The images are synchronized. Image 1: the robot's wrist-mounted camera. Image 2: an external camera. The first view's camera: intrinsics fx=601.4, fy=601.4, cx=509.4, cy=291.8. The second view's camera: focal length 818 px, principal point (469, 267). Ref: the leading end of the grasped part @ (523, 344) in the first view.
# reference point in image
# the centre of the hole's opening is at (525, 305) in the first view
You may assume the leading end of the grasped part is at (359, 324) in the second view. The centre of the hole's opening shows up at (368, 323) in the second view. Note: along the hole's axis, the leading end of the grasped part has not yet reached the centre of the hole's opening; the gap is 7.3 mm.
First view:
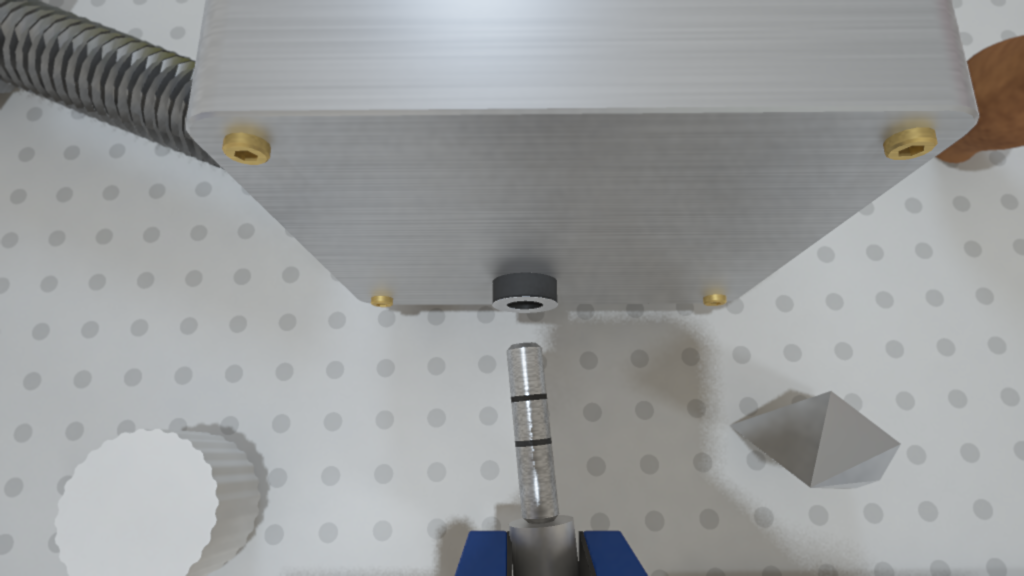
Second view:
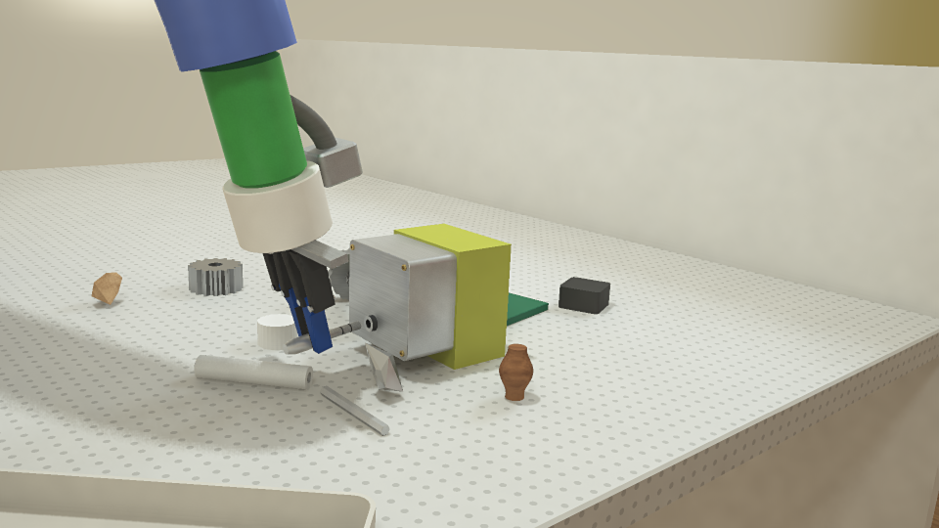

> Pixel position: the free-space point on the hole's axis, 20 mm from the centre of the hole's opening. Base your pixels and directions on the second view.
(344, 328)
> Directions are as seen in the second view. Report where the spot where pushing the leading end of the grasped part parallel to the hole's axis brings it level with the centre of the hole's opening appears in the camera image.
(368, 322)
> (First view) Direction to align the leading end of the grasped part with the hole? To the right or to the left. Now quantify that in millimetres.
Right, 0.3 mm
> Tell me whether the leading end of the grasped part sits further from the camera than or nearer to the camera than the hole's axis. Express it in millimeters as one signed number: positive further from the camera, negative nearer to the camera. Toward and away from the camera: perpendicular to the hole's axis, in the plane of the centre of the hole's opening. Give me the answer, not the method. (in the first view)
-0.6
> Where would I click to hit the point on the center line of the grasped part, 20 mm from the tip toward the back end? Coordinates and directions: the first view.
(535, 459)
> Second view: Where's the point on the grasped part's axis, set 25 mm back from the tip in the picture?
(331, 334)
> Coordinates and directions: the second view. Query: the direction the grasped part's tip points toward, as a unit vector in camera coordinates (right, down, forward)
[0.71, -0.22, 0.67]
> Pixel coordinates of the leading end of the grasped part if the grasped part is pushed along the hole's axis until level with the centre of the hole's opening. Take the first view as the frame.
(523, 304)
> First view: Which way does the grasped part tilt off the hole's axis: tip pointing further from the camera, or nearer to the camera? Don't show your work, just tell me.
Nearer
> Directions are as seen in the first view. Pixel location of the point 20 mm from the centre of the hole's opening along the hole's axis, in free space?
(525, 417)
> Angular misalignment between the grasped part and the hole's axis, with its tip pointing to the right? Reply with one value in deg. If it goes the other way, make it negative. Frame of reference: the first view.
-5.3
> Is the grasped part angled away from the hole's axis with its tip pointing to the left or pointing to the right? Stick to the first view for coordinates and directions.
Left
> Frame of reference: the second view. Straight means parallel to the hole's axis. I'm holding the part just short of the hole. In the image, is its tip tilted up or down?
Up
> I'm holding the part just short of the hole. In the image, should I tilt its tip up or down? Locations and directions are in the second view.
Down
